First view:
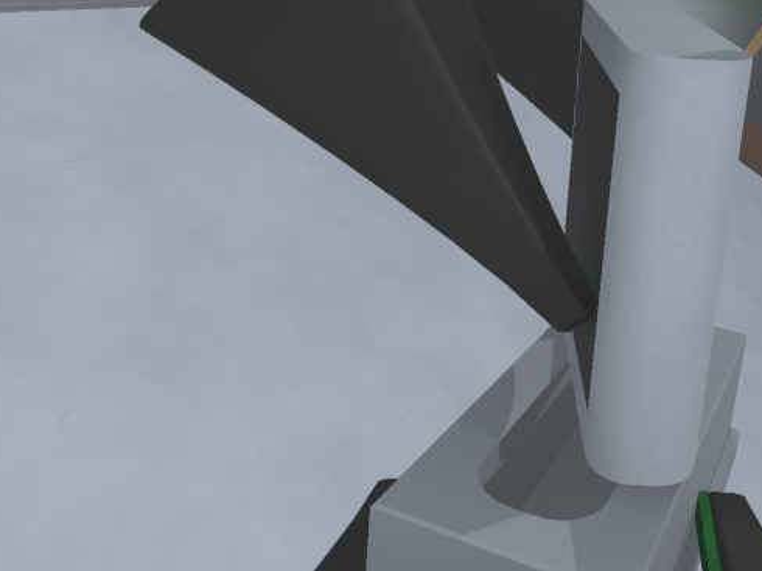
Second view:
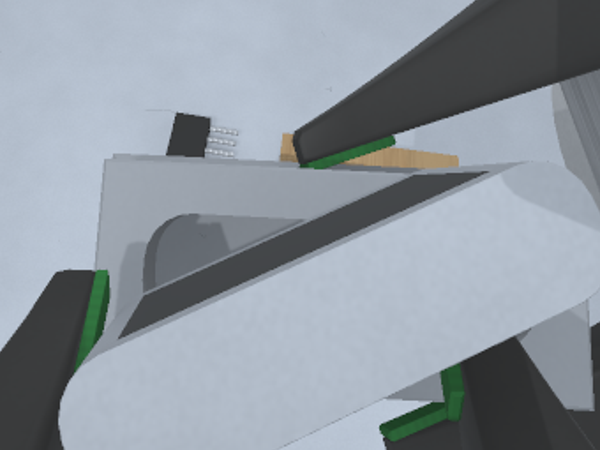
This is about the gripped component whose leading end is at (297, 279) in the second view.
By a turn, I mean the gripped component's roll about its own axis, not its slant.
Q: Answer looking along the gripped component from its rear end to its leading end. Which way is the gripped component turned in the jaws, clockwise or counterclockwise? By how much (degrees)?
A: 25 deg counterclockwise
